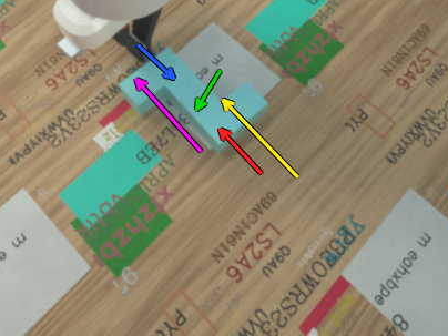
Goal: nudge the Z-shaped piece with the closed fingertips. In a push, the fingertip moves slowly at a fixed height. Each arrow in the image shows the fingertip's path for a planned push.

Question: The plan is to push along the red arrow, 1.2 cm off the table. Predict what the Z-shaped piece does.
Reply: It slides along with almost no turn.
